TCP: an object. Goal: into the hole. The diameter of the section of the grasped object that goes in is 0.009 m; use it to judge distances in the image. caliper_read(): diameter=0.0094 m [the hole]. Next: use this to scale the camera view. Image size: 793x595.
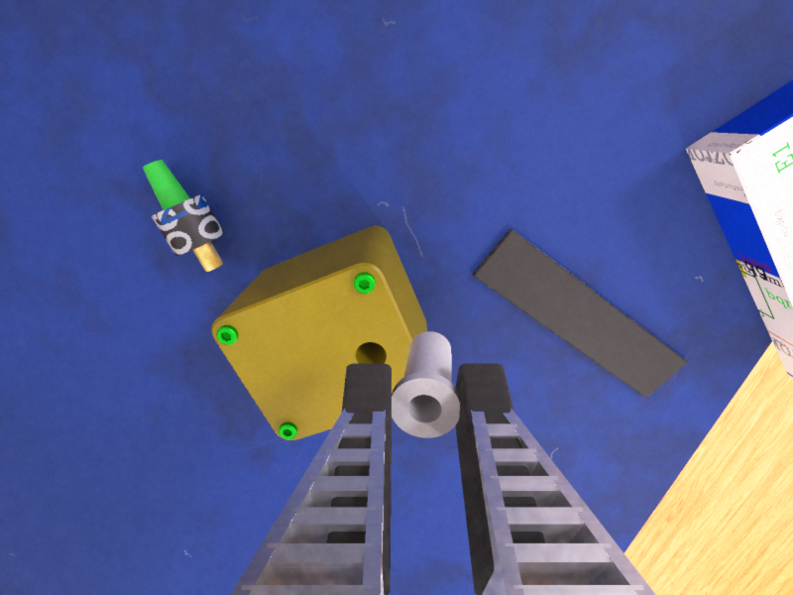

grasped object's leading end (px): [430, 350]
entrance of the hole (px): [370, 355]
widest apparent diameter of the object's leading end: 42 px
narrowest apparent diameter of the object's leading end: 36 px
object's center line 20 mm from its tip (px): [425, 405]
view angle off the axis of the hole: 31.4 degrees
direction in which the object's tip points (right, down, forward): [0.12, -0.36, 0.93]
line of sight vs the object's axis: 28.4 degrees
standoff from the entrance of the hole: 29 mm
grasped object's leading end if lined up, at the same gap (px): [360, 420]
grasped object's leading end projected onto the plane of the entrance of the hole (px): [425, 297]

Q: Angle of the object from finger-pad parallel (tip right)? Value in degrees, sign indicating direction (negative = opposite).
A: 6.8

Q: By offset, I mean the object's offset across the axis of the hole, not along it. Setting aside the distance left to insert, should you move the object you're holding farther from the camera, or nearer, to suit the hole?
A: Farther

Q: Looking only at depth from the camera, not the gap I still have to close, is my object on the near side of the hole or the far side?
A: It's on the near side.

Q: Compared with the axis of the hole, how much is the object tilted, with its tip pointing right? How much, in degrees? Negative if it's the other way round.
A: 5.4

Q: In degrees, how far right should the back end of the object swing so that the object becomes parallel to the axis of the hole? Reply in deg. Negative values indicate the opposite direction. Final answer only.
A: 5.4

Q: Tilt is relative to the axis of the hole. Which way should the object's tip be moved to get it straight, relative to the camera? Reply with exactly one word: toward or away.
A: toward

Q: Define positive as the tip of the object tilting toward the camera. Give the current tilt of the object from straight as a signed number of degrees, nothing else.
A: -1.6

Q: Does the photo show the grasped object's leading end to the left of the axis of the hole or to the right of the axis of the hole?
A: right

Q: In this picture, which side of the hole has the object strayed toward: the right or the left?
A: It has strayed toward the right.
